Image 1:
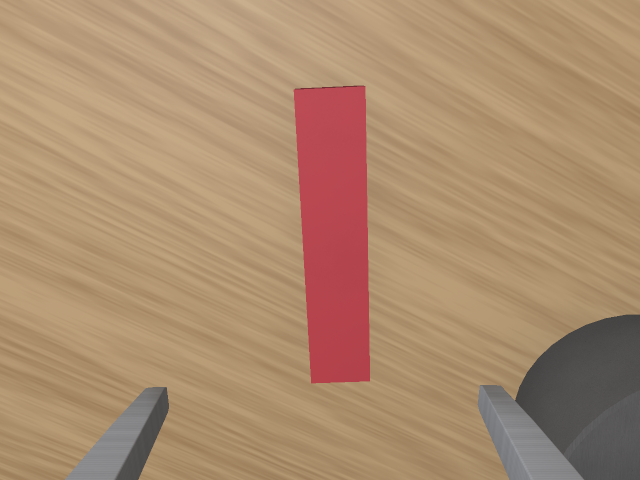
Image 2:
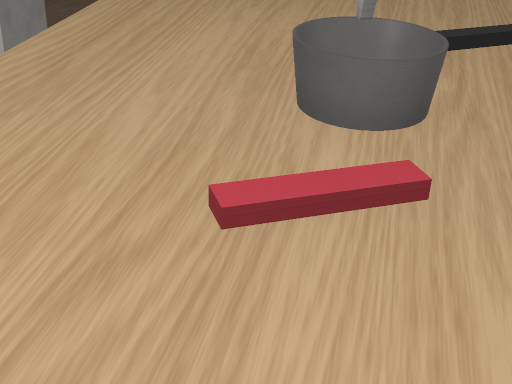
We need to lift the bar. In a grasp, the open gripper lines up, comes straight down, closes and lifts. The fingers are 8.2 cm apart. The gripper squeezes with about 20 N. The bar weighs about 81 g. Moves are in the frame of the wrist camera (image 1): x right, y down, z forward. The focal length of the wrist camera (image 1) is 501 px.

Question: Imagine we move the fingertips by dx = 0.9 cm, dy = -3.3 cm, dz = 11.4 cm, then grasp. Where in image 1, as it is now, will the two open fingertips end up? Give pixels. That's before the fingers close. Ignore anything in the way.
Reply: (256, 257) and (423, 256)

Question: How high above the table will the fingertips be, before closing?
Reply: 2.8 cm

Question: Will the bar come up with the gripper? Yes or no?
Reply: No

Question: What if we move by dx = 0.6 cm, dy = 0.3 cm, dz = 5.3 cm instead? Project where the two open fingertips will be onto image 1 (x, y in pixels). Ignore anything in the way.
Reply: (228, 361) and (450, 359)

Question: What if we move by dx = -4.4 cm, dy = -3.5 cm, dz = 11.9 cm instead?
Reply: (152, 252) and (315, 251)
